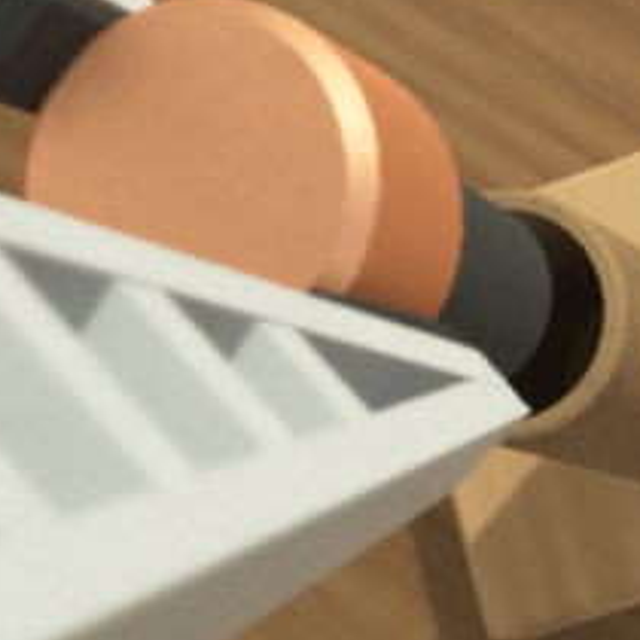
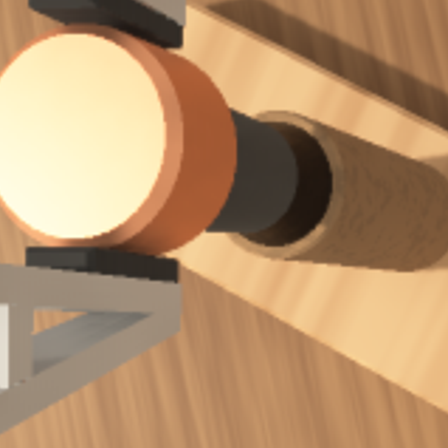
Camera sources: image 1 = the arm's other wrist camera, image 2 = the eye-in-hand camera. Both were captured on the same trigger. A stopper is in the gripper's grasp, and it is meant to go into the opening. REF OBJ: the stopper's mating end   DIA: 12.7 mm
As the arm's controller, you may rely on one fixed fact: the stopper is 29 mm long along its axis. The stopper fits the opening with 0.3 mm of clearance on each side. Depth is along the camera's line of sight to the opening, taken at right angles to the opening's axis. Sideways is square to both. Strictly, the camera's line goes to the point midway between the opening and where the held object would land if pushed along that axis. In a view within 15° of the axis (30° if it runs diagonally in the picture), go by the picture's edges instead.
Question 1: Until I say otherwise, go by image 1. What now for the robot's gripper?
It's lined up and straight, so slide it straight in.
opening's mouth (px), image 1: (502, 315)
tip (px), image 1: (458, 296)
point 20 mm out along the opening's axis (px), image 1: (352, 254)
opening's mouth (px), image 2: (274, 184)
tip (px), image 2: (244, 176)
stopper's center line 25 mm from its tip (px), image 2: (105, 144)
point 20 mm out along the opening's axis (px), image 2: (179, 161)
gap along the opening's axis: 6.8 mm
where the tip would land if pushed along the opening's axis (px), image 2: (273, 183)
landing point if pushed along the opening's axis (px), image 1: (504, 315)
